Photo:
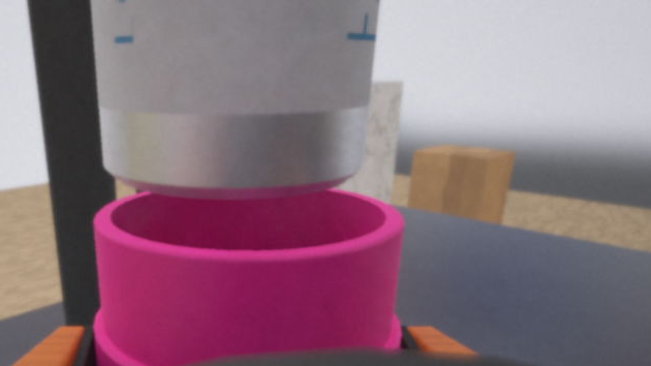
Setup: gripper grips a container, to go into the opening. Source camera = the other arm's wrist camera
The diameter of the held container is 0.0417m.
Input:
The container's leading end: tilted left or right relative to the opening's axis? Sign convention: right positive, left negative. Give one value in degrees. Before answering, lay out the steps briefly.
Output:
Leading end at [231, 172]
20 mm back along its center line: [232, 41]
If it were straight, that would be at [231, 41]
The difference has a component of 1.3 px right
At about 6.54 px/mm, that's 1.3 / 6.54 = 0.2 mm
Its rear end leans asin(0.2 / 20) = 1° that way, so its leading end points left
Answer: -1
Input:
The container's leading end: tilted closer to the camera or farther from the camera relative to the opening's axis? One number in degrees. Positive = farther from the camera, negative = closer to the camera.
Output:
1
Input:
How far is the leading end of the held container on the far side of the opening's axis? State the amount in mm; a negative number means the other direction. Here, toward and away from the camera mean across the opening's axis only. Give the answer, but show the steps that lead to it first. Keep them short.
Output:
Leading end at [231, 172], opening at [245, 209]
Gap along the axis ≈ 5.0 mm
Pushed straight in, it lands at [231, 201]
Its miss has a component of 7.9 px farther from the camera
Scale that way ≈ 1.39 px/mm
Offset = 7.9 / 1.39 = 5.7 mm
Answer: 5.7
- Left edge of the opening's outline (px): [113, 209]
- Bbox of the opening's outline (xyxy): [110, 184, 385, 250]
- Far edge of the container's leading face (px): [232, 153]
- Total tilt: 1 degree
